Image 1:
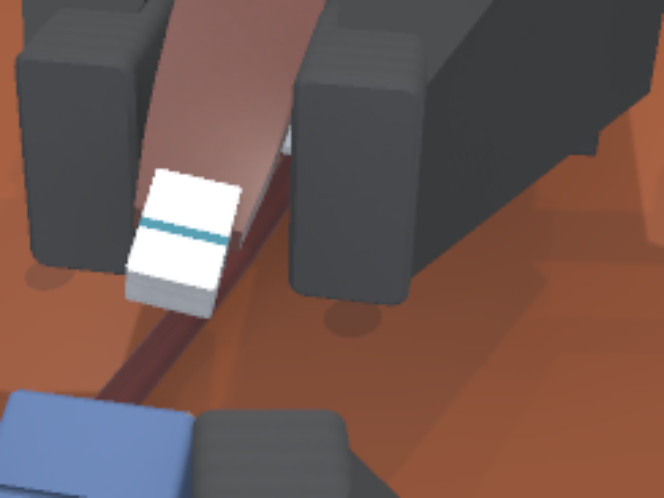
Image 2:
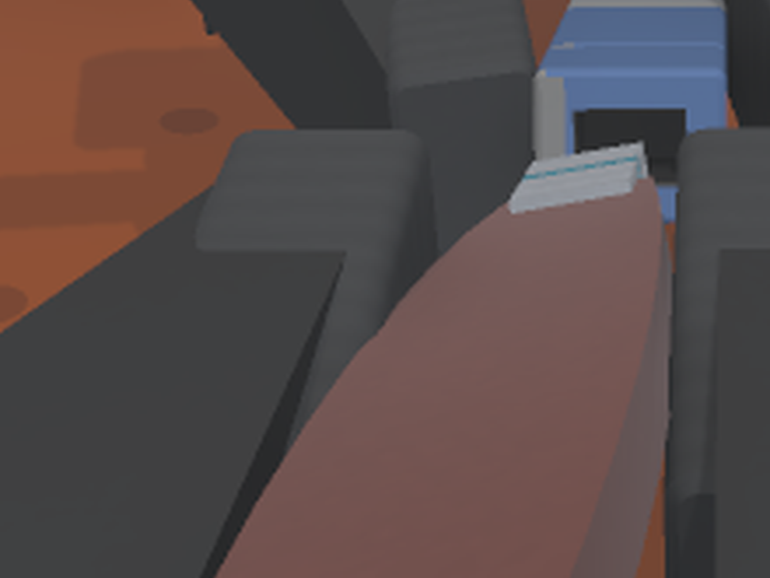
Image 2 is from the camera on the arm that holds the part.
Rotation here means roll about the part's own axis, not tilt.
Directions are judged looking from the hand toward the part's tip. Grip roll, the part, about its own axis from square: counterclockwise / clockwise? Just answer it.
counterclockwise

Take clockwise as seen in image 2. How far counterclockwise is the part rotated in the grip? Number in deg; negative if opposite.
10

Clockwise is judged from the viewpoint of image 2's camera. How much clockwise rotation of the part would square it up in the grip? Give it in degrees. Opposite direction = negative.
10

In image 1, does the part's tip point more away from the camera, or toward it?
toward

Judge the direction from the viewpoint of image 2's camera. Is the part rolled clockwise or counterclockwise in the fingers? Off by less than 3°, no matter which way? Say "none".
counterclockwise
